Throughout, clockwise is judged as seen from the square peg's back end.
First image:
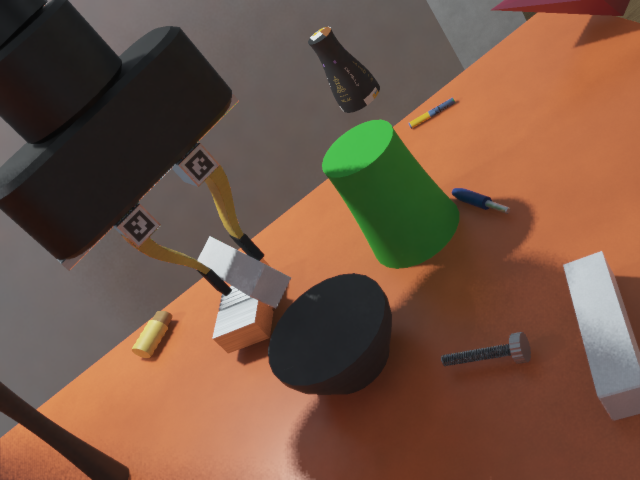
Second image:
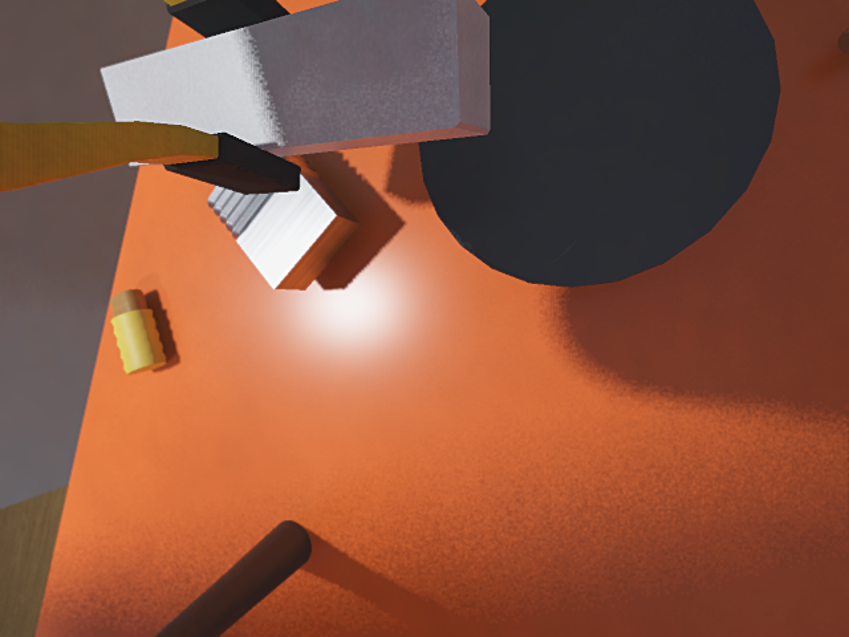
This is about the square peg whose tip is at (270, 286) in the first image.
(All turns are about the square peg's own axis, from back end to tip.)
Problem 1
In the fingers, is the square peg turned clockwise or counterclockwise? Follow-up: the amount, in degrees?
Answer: clockwise, 18°
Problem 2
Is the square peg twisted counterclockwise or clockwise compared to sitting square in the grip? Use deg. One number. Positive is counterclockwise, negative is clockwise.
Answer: -18
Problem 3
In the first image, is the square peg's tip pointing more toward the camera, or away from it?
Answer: toward
